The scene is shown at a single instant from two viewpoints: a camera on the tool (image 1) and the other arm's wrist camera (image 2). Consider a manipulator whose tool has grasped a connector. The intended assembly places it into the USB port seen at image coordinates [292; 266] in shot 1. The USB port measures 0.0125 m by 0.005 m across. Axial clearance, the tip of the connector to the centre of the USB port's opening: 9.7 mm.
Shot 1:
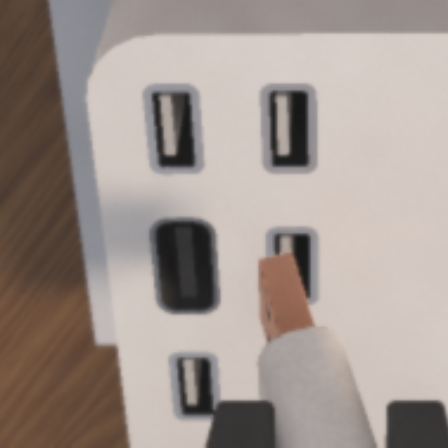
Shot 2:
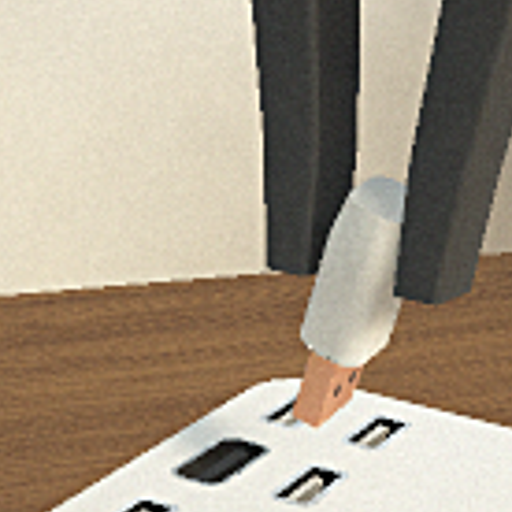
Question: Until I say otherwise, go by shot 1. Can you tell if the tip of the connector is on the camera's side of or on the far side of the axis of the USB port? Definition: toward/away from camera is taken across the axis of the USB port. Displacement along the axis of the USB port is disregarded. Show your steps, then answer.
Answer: Shot 1: leading end at (275, 285), USB port at (292, 266)
Shot 2: leading end at (322, 407), USB port at (309, 485)
Let g be the gap along the axis, d the offset away from shot 1's camera, and s the offset to the right in shot 1
s ≈ -2.2 mm
In shot 1 it looks 2.3 mm out along the axis: 0.71 g + 0.7 d + 0.01 s = 2.3
In shot 2 it looks 11.7 mm out along the axis: 0.91 g - 0.37 d - 0.21 s = 11.7
Solving: g = 9.7 mm, d = -6.5 mm
Final answer: Camera's side
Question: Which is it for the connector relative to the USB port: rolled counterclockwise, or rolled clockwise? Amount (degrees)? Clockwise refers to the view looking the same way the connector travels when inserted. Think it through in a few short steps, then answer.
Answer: Across its leading end, its midline runs from (258, 289) to (292, 281)
Matched to the USB port, that would run from (258, 289) to (292, 281)
So it's rolled about 0°
Final answer: 0°
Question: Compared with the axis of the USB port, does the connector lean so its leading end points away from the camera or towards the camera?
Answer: Towards
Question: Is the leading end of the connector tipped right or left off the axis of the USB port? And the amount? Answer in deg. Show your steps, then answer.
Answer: Leading end at (275, 285)
20 mm back along its center line: (316, 423)
If it were straight, that would be at (267, 419)
The difference has a component of 49.0 px right
At about 8.65 px/mm, that's 49.0 / 8.65 = 5.7 mm
Its back end leans asin(5.7 / 20) = 17° that way, so its leading end points left
Final answer: 17° left
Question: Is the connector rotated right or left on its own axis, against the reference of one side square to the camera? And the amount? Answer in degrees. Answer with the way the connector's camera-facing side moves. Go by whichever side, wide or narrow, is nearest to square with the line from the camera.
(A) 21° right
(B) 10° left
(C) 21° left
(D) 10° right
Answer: D
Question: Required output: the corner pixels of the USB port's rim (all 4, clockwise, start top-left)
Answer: (273, 233), (309, 233), (311, 299), (276, 299)
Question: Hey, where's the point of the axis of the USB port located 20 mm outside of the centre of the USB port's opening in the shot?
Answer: (287, 387)
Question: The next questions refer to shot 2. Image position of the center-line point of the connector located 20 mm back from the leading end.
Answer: (359, 292)
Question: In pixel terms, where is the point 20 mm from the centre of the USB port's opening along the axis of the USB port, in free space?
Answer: (316, 356)
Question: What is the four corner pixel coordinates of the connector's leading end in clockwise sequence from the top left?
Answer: (290, 416), (327, 384), (352, 398), (316, 430)
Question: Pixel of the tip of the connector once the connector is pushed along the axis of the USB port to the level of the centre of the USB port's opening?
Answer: (318, 466)
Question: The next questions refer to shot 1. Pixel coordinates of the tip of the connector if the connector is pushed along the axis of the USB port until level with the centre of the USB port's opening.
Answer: (278, 231)
